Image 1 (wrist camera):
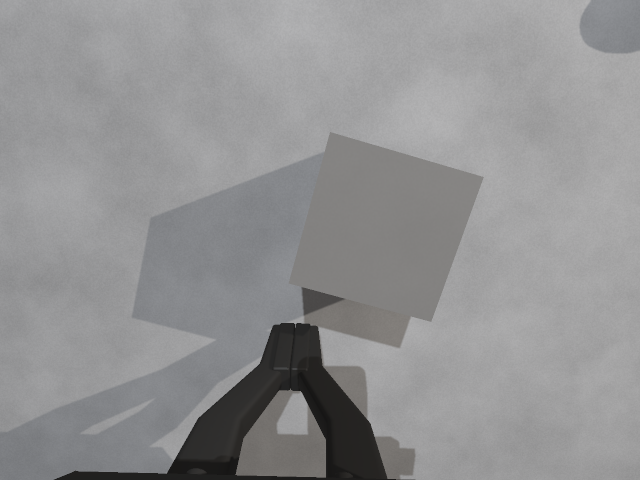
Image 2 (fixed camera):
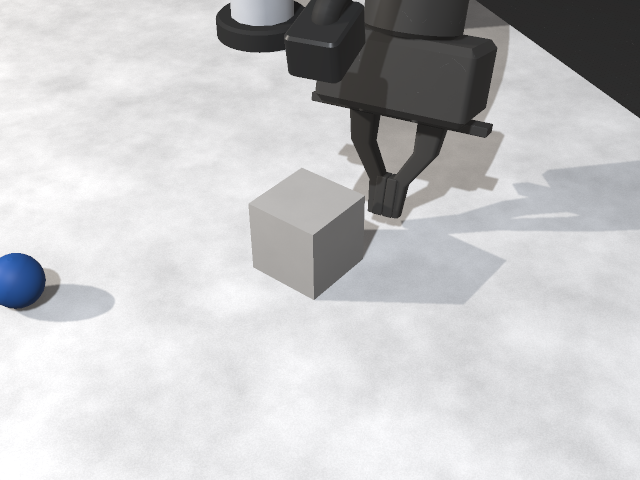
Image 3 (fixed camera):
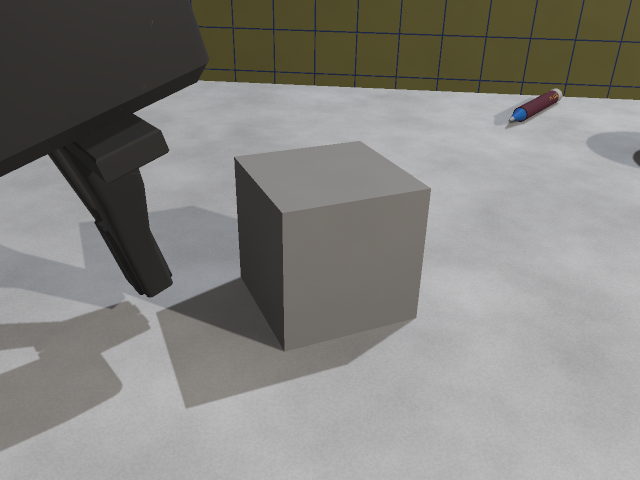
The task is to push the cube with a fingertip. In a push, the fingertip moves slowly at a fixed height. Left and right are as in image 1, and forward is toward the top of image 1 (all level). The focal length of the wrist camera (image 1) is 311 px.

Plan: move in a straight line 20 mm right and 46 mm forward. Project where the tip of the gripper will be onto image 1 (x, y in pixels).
(338, 235)

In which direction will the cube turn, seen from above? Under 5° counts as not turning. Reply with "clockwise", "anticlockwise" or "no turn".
clockwise

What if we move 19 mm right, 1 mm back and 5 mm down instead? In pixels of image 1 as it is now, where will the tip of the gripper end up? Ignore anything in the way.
(336, 329)
